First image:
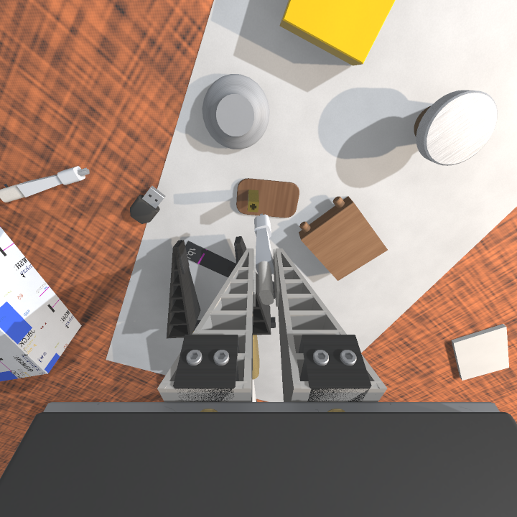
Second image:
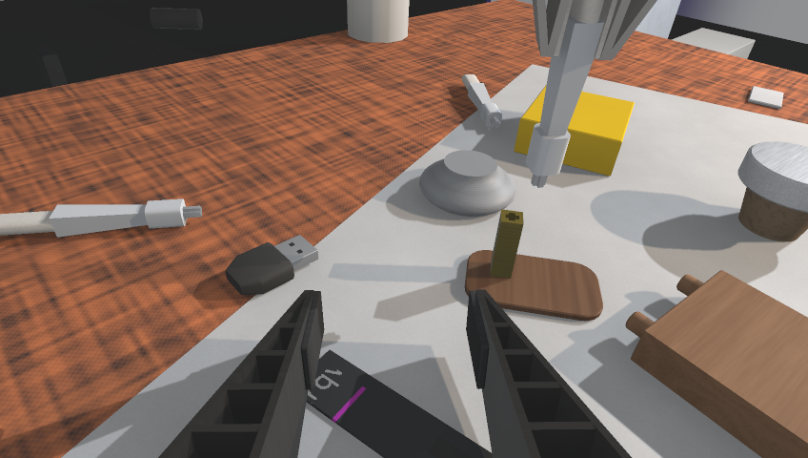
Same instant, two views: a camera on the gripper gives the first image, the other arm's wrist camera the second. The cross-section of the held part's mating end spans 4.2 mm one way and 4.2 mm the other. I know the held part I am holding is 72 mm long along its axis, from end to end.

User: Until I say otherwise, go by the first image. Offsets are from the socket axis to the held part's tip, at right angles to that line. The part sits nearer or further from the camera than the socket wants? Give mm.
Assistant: Further, 1.1 mm.
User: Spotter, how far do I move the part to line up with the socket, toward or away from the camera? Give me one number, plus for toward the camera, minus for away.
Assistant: +1.1 mm
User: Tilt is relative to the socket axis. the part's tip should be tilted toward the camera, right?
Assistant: no
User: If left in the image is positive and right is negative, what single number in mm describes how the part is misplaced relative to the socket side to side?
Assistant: -5.6 mm
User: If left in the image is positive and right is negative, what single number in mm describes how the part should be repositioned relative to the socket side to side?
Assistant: +5.6 mm
